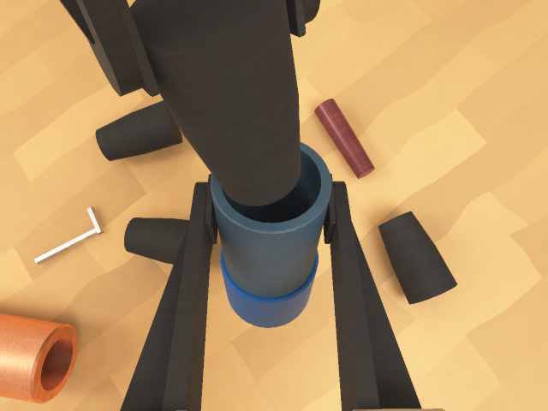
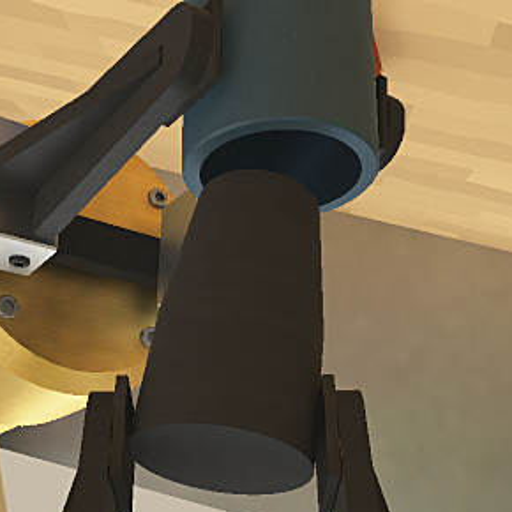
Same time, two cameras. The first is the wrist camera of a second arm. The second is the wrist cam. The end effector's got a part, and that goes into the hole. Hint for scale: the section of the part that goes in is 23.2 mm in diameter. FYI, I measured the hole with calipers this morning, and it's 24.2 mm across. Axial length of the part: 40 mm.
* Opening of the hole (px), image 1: [271, 179]
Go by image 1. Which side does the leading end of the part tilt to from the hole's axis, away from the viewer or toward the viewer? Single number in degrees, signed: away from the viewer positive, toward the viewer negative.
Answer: -4
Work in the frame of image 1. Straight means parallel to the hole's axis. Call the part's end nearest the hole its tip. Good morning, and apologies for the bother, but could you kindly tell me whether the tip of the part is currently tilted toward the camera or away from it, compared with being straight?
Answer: Toward
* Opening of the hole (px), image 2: [280, 175]
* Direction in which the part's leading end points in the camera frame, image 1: [0.19, 0.58, 0.79]
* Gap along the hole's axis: 5.4 mm
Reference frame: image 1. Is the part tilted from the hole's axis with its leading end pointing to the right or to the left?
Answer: Right
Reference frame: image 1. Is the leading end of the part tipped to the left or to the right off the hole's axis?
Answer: Right
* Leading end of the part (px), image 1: [261, 173]
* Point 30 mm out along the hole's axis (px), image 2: [283, 367]
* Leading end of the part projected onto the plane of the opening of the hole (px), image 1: [261, 187]
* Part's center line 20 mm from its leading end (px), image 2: [240, 326]
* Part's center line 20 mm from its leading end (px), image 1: [237, 105]
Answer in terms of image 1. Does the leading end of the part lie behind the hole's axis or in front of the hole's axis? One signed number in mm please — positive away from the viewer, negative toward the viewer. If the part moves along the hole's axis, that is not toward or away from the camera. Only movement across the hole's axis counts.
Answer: -2.3
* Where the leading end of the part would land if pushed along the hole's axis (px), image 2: [258, 177]
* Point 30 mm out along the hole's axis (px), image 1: [273, 81]
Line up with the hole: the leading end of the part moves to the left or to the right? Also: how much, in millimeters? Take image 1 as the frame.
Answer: 2.4 mm right
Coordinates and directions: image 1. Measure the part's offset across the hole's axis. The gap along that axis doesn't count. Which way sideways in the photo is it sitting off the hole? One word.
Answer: left
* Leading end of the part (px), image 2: [258, 210]
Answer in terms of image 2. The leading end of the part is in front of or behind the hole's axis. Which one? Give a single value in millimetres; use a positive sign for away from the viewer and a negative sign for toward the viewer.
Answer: +0.4
